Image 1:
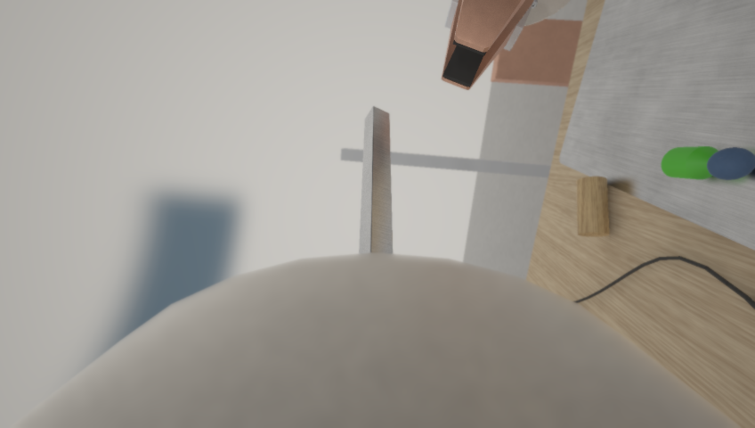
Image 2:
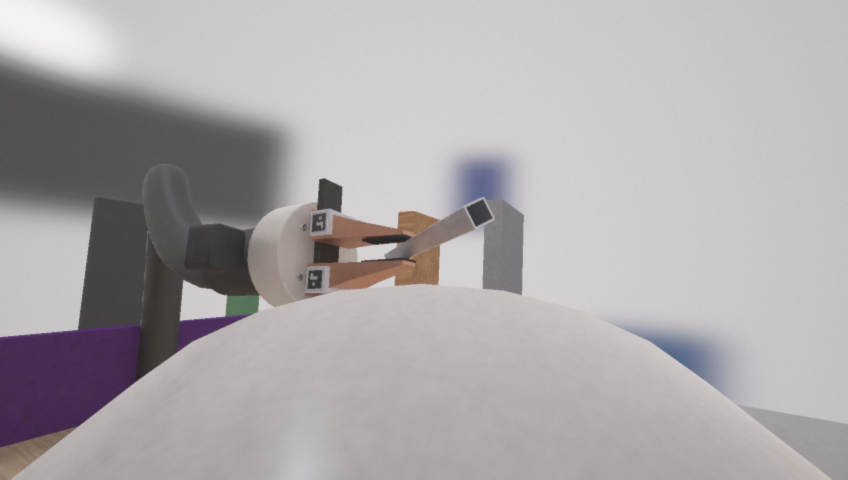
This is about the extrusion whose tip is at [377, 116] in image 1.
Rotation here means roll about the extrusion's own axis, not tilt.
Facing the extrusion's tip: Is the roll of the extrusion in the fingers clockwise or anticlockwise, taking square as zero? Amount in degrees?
Anticlockwise, 29°
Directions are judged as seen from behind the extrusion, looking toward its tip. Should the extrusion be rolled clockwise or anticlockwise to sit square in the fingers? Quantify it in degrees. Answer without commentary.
Anticlockwise, 29°
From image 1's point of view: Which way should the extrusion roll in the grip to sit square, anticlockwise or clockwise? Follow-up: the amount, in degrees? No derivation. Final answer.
Anticlockwise, 29°
